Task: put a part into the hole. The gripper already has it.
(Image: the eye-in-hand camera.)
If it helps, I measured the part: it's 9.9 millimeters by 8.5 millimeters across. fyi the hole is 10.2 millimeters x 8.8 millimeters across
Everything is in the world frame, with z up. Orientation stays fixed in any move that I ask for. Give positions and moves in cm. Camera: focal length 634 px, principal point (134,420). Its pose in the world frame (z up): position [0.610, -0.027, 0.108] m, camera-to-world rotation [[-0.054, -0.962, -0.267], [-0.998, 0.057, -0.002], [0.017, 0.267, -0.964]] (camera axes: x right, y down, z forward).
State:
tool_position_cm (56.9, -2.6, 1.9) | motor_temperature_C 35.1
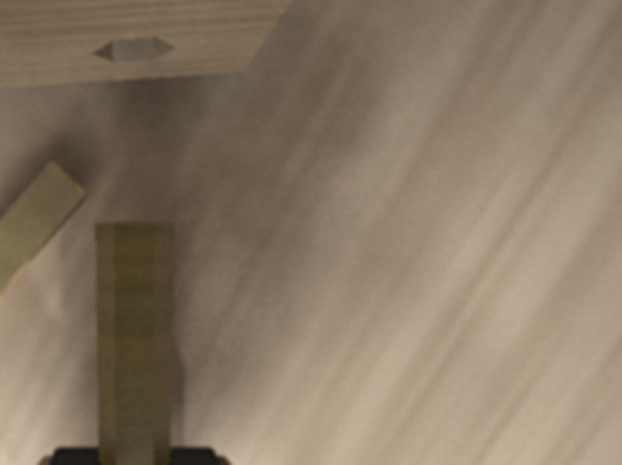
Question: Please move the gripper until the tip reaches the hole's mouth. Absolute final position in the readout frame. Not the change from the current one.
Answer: (58.9, -2.7, 1.8)
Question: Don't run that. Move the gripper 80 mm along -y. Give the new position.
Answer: (56.9, -10.6, 1.9)
